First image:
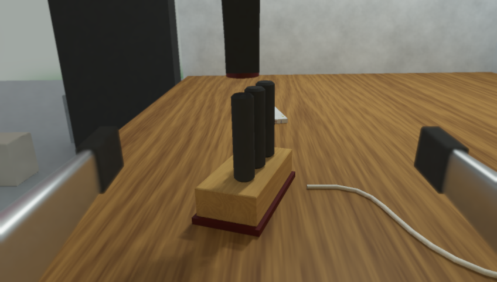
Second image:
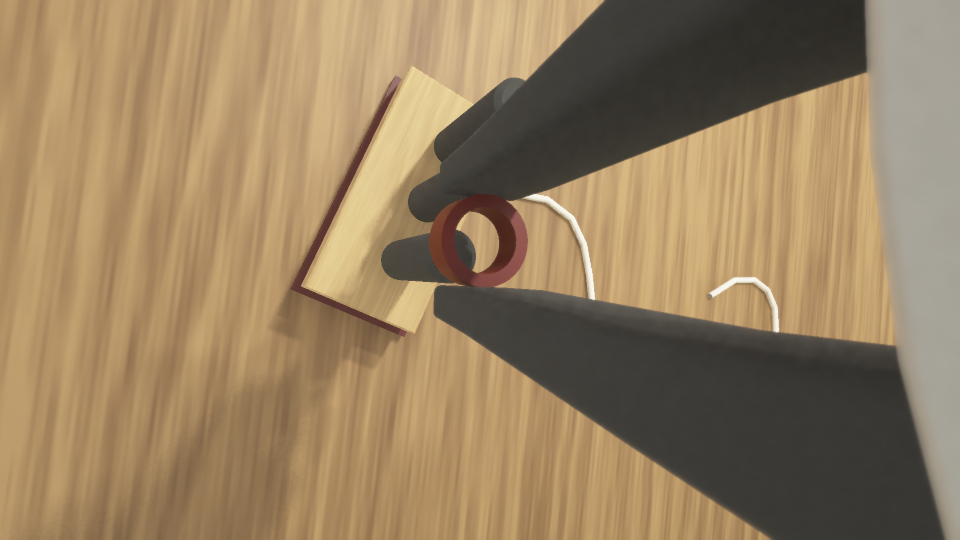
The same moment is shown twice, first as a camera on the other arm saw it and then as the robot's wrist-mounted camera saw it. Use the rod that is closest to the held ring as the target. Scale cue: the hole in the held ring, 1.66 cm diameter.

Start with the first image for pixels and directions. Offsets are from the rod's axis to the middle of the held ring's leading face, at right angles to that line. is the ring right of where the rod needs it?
yes
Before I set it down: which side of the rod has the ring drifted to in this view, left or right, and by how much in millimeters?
Right, 0.8 millimeters
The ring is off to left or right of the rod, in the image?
Right
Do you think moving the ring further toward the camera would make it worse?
No
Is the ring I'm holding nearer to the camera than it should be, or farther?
It's farther than it should be.
